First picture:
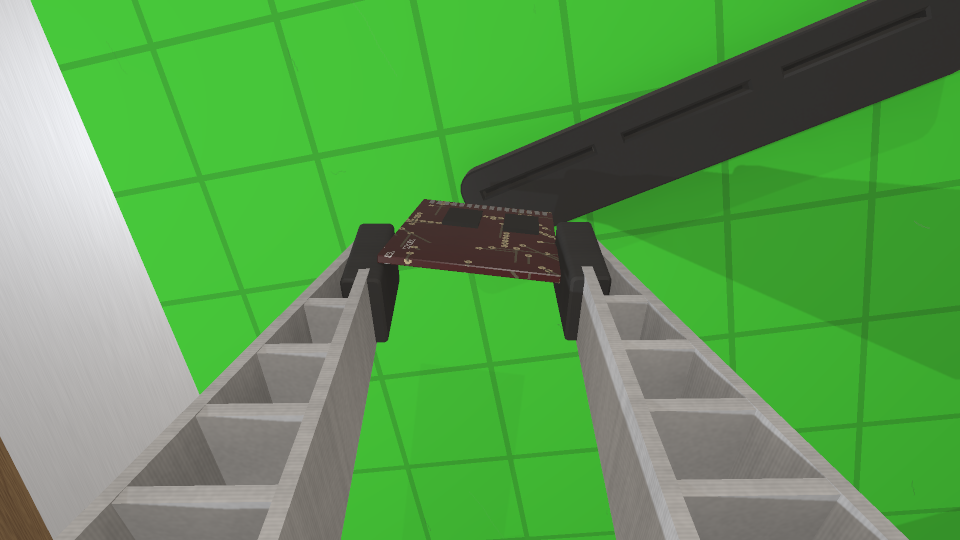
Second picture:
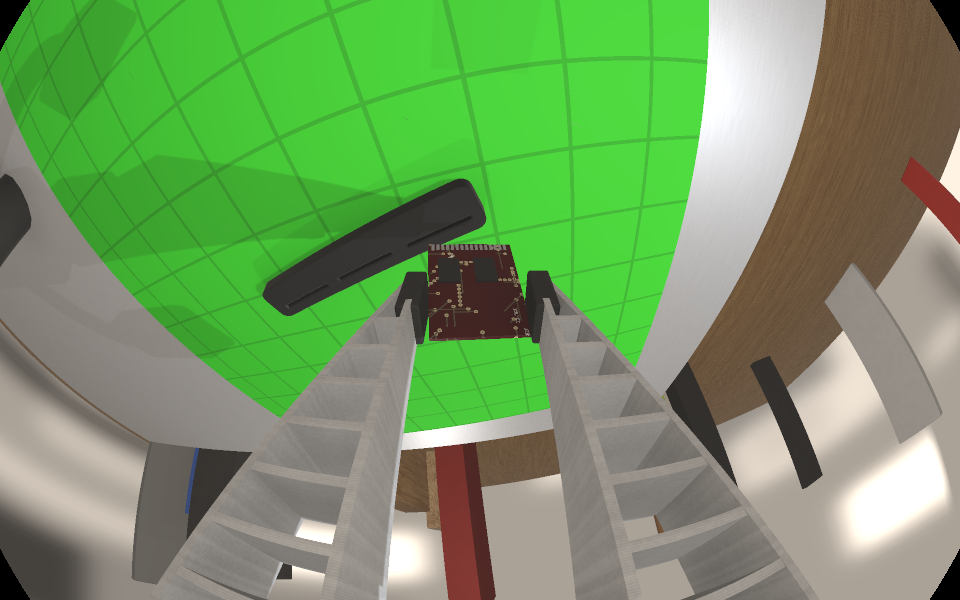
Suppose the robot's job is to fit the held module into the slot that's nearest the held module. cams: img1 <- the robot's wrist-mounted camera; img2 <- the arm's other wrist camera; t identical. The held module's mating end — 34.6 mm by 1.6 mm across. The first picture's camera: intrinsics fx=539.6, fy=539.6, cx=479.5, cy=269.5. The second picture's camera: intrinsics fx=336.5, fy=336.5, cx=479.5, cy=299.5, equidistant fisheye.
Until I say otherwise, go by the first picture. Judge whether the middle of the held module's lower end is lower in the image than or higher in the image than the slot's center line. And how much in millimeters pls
6.1 mm lower
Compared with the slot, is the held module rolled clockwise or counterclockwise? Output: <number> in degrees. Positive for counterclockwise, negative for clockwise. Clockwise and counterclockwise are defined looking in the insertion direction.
-29
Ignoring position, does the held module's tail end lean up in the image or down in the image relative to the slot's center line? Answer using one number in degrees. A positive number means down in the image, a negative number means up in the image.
-1
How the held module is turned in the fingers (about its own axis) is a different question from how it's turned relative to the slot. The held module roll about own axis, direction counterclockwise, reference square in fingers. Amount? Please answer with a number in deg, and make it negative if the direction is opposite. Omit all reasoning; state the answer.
-5
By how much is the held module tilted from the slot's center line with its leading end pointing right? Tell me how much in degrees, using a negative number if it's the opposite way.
0
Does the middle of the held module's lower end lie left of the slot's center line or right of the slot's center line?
Left
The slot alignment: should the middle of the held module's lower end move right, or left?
Right
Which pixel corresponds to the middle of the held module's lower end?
(487,208)
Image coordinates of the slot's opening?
(537,173)
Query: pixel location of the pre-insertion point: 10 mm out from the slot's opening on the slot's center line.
(537,179)
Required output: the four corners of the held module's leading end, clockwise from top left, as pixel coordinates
(424,198), (551,212), (551,218), (423,204)
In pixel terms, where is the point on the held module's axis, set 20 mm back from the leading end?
(480,228)
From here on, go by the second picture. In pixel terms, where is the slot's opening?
(437,232)
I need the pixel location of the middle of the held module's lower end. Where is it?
(469,245)
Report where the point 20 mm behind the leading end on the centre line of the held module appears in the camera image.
(473,278)
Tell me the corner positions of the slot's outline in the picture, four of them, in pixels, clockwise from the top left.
(405,245), (470,216), (472,219), (407,247)
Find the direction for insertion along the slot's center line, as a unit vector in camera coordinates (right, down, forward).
[-0.12, -0.74, 0.66]
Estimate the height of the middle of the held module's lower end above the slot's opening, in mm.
19.3
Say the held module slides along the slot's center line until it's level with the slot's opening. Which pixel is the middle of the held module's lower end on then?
(465,219)
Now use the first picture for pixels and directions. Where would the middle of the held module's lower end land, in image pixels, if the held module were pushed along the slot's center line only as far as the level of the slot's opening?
(492,192)
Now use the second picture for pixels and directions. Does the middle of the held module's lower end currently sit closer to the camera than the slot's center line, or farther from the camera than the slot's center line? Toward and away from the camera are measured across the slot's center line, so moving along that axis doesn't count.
Closer
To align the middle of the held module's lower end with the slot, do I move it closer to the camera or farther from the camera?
Farther
